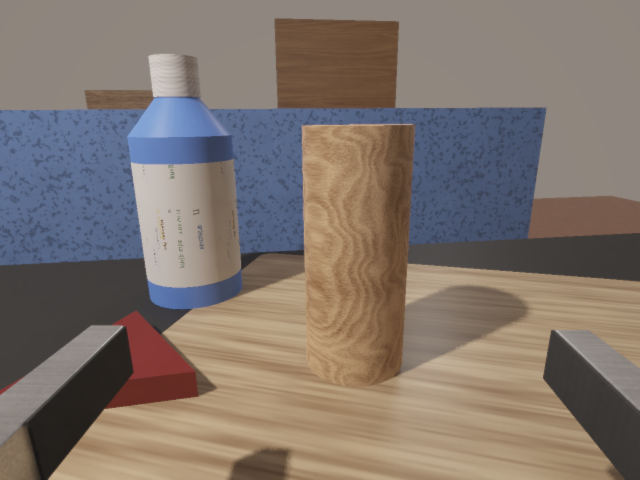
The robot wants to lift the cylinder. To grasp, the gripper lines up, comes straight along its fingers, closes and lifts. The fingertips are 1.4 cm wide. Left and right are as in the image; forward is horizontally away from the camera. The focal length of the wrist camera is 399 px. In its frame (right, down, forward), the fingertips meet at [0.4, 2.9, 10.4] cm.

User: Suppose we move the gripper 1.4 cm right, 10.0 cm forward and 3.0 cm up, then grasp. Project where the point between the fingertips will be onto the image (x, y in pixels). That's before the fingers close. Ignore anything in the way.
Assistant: [356, 181]

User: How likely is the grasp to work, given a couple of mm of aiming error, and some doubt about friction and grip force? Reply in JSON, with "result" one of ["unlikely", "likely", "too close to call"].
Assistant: {"result": "likely"}
